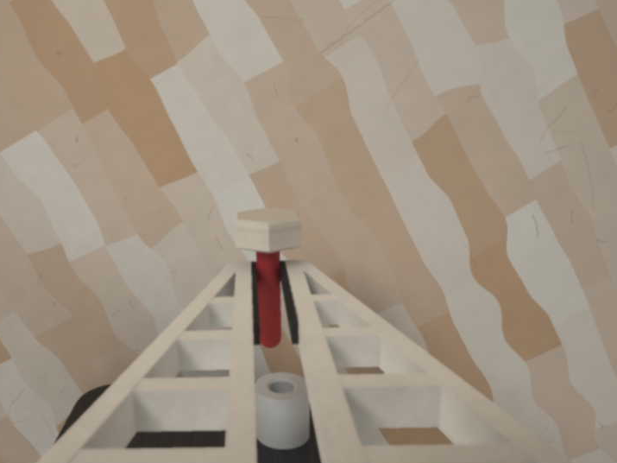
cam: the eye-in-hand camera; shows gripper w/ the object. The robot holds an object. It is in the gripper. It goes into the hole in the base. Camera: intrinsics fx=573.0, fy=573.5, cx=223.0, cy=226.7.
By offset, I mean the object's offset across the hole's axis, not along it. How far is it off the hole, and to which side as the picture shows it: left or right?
2.4 mm to the left
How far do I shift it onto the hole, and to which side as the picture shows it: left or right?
2.4 mm to the right
